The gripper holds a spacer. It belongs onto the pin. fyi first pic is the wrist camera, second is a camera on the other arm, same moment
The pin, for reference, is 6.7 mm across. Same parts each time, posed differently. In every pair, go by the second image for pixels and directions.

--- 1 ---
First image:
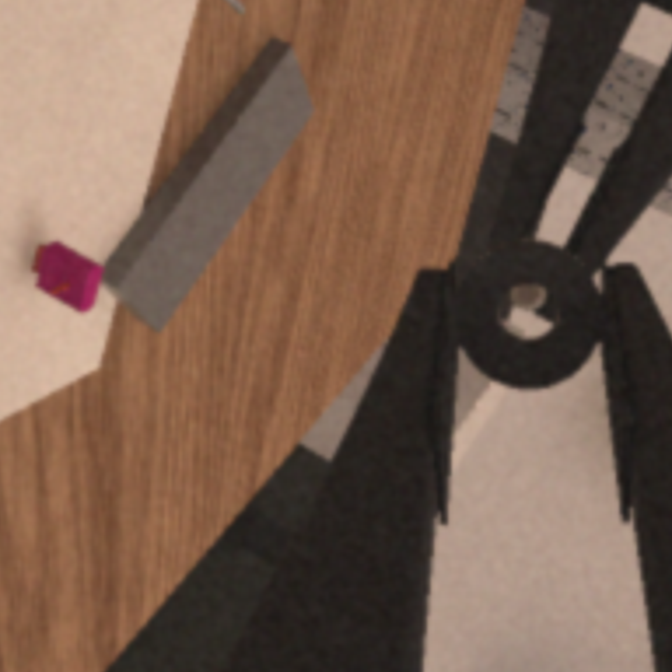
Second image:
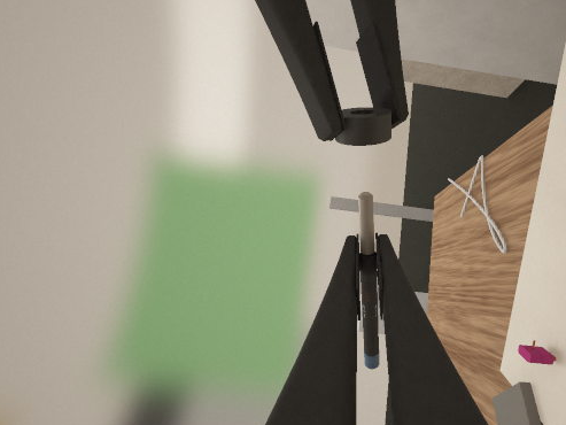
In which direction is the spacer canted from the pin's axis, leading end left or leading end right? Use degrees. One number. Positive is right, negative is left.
0
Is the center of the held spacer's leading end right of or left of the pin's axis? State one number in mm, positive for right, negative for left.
0.0
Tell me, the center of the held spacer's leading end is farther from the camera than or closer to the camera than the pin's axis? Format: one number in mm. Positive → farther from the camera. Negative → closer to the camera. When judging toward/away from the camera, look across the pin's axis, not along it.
0.0
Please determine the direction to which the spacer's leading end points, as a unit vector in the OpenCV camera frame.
[0.04, 0.90, 0.44]

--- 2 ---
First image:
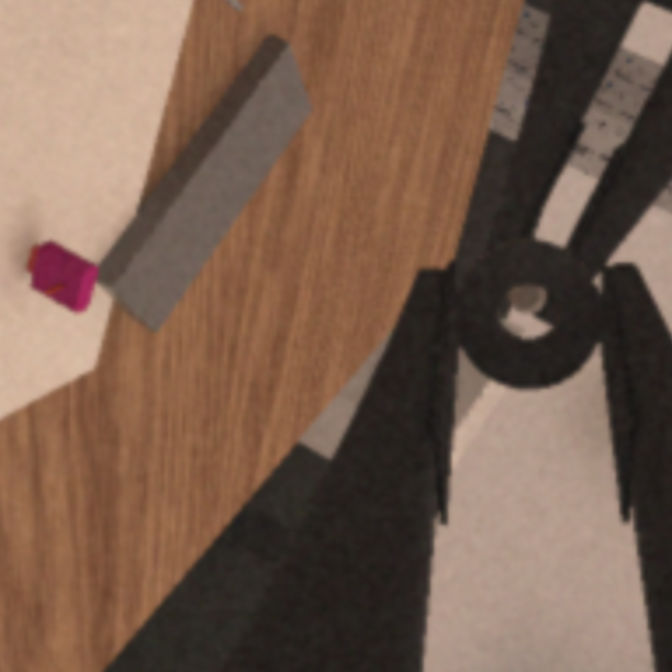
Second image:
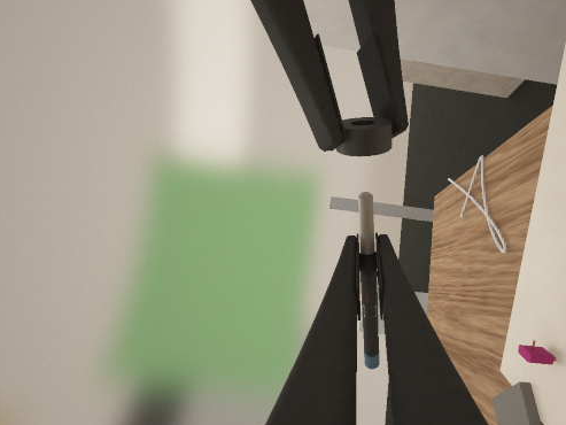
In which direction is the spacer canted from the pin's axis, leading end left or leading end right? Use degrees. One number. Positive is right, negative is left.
0
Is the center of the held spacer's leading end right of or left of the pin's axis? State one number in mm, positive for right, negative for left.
0.0
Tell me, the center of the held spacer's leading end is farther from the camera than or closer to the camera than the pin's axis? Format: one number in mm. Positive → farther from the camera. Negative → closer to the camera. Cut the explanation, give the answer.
-0.2
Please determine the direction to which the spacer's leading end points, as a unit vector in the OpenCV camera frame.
[0.05, 0.90, 0.43]

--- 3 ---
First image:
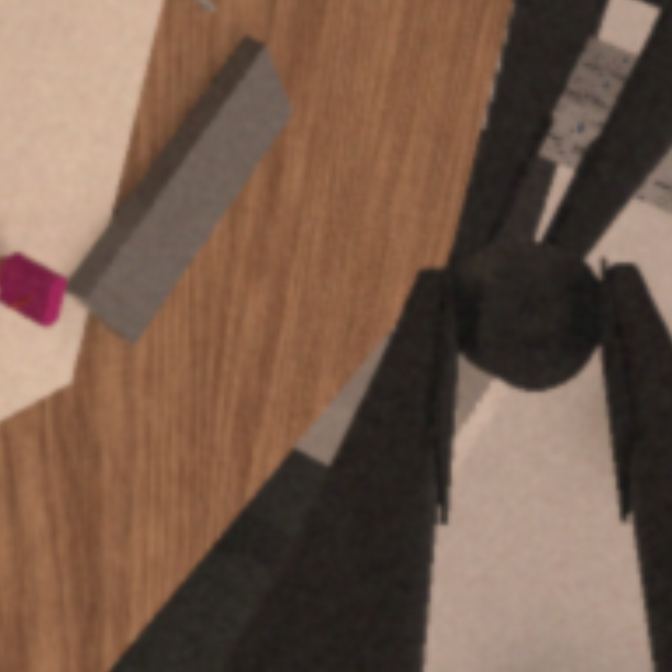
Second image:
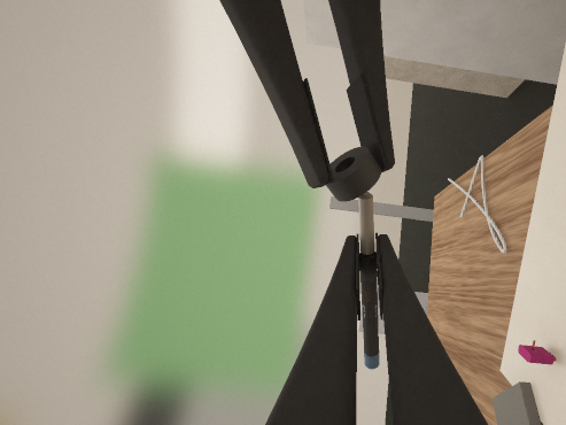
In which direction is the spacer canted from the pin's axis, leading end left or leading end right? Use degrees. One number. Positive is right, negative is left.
29
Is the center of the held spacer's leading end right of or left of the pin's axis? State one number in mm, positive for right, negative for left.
-3.0
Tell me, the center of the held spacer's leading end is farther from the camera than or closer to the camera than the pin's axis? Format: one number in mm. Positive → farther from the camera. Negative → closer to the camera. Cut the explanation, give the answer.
-1.9
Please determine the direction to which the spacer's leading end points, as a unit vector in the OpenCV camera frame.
[0.52, 0.70, 0.49]

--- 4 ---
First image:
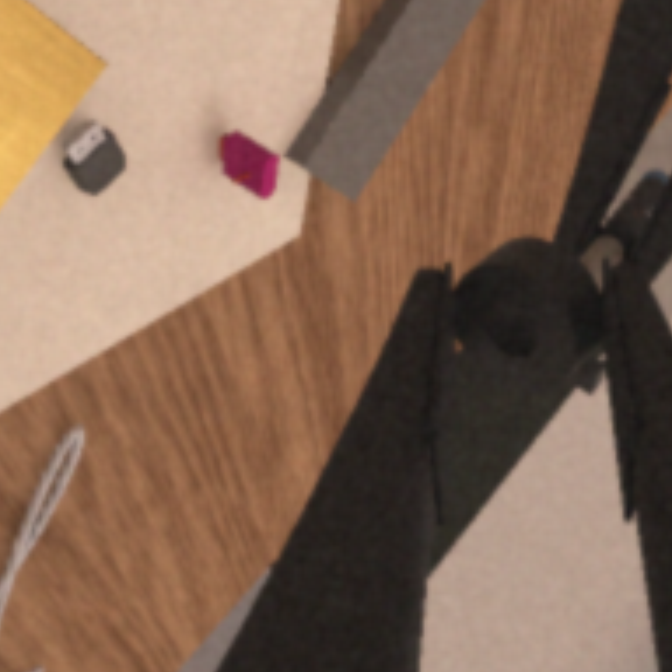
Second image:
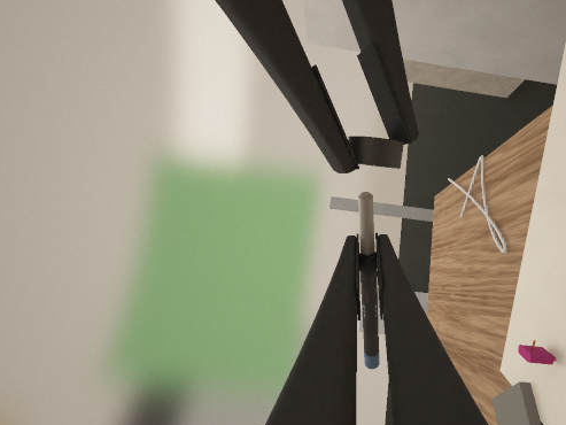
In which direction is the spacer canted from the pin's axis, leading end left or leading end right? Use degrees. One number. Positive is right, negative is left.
-9
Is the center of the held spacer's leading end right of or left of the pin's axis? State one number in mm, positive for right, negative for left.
3.7
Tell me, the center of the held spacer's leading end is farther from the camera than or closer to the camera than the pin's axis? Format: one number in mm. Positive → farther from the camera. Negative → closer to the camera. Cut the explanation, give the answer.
-0.8
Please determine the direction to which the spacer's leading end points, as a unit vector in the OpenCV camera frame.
[-0.12, 0.99, 0.12]

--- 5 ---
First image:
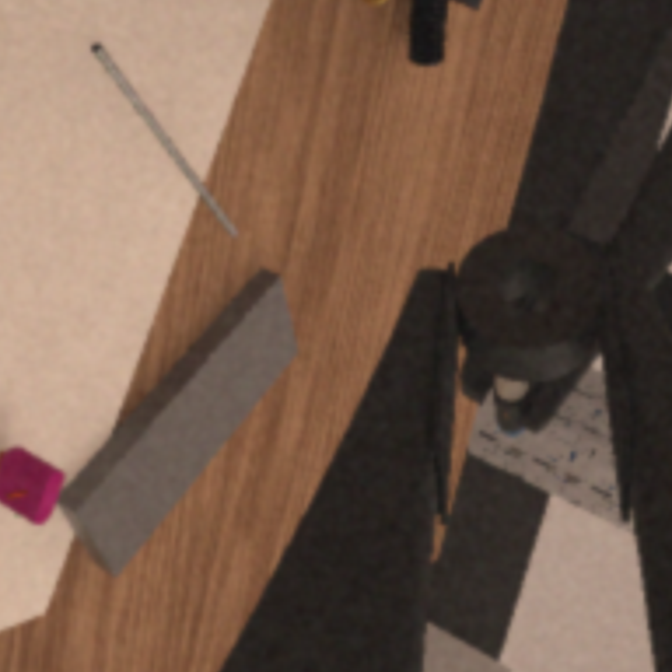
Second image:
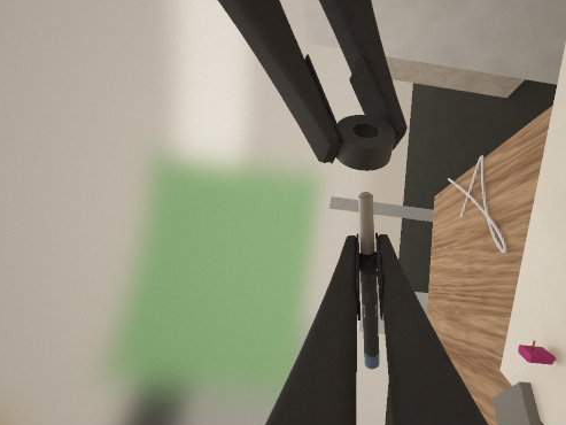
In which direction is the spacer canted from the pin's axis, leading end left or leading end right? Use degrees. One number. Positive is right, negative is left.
-9
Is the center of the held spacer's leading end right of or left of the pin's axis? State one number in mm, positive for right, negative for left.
-0.7
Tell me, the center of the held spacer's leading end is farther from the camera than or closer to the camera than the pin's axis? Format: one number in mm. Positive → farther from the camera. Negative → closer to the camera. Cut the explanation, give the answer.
-4.5
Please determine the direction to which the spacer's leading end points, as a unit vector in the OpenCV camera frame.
[-0.11, 0.69, 0.71]
